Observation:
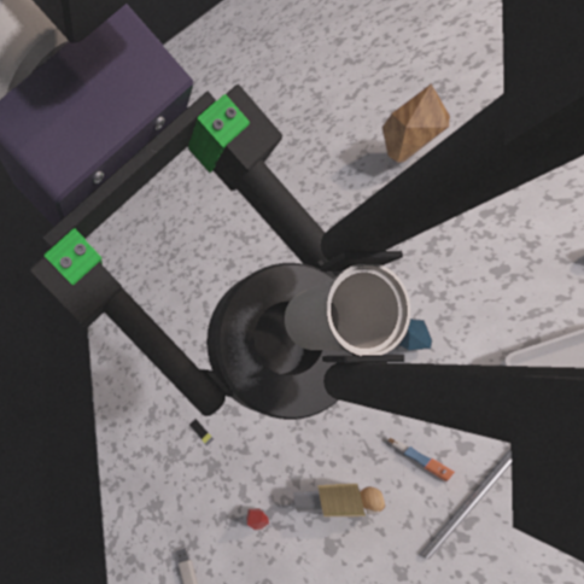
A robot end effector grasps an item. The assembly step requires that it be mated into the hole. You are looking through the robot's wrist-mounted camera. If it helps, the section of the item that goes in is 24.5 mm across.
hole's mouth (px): (289, 338)
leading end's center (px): (312, 319)
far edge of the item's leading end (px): (339, 316)
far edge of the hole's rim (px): (324, 333)
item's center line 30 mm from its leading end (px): (367, 310)
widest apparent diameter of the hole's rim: 75 px
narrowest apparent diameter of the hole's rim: 70 px
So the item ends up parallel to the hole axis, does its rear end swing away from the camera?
no
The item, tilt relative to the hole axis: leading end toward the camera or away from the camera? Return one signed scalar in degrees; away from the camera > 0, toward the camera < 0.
-2.0
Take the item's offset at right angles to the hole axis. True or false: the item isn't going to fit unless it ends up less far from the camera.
True
